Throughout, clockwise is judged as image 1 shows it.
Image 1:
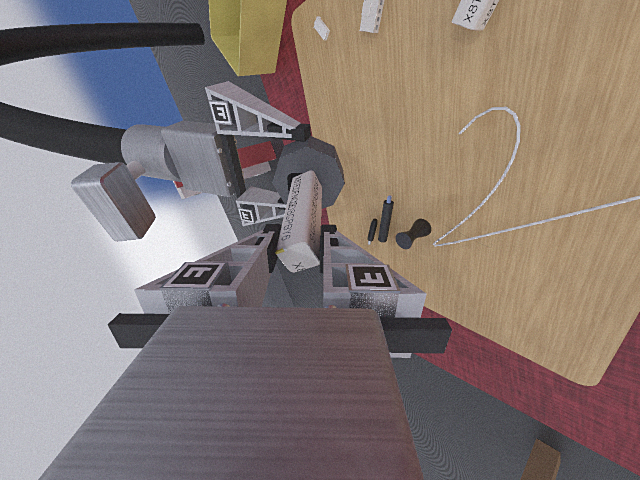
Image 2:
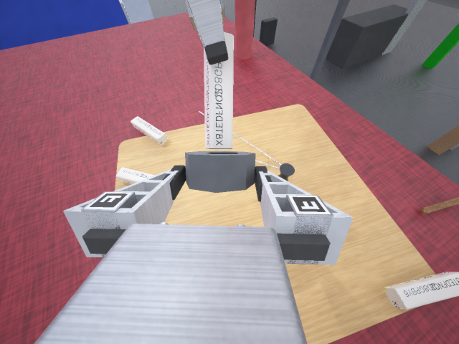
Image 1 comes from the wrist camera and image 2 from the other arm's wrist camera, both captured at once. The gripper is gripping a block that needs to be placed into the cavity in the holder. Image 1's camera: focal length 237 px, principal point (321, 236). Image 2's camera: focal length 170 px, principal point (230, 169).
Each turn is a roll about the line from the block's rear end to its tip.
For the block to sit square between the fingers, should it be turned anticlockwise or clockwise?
Clockwise
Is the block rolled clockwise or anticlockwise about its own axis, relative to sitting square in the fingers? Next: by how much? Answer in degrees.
Anticlockwise, 25 degrees
